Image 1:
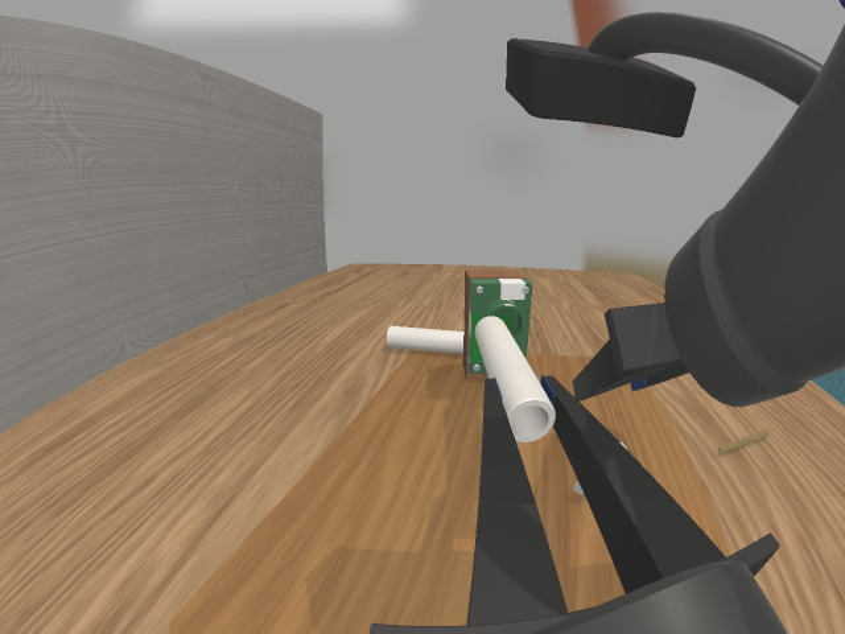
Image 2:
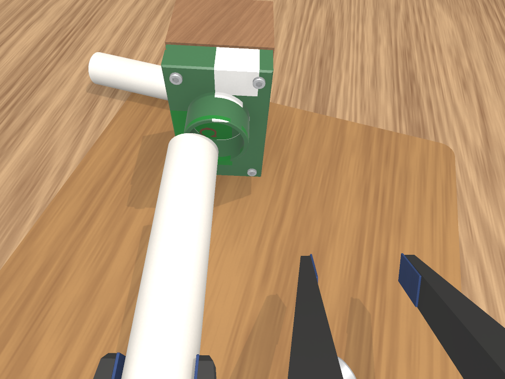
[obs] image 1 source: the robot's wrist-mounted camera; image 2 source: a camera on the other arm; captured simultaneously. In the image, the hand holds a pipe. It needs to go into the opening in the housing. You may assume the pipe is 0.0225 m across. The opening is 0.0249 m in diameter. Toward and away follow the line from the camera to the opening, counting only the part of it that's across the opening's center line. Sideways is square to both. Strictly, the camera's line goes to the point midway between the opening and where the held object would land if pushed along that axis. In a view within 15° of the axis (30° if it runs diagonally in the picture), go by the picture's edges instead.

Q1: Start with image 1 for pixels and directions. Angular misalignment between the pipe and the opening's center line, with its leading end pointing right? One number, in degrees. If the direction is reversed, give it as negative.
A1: 0.0
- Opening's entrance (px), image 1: (505, 323)
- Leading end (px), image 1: (490, 331)
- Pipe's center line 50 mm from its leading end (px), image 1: (504, 360)
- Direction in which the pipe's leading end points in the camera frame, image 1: [0.04, -0.29, 0.96]
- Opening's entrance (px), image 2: (216, 143)
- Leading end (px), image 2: (193, 150)
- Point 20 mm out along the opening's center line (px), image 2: (212, 180)
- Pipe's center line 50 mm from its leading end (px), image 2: (178, 253)
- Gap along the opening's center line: 0 mm
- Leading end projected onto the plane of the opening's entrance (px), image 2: (193, 150)
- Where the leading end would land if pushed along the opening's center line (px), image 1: (490, 331)
